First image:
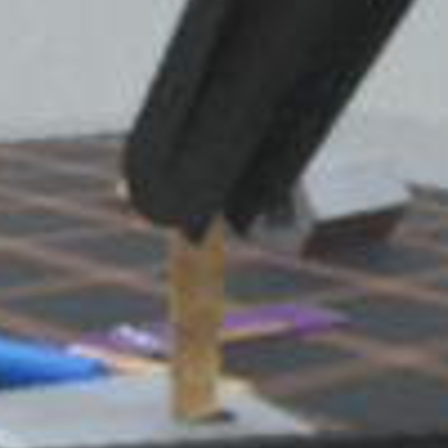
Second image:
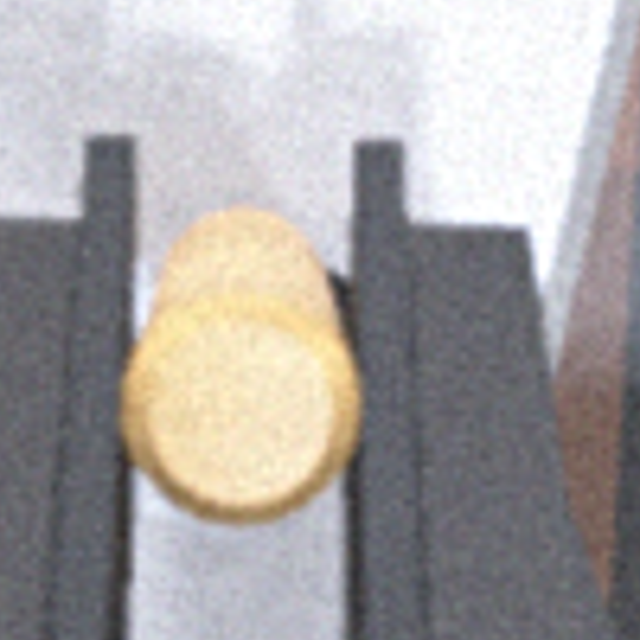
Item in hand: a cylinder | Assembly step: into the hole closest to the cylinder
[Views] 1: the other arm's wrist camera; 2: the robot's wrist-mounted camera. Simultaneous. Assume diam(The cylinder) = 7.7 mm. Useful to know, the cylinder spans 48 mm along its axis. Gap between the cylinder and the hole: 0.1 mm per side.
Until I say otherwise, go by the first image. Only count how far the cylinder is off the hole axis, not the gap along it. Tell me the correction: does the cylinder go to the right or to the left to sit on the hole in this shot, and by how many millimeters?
To the right, 3.2 millimeters

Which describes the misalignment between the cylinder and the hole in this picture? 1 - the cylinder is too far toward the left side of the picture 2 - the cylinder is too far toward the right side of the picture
1
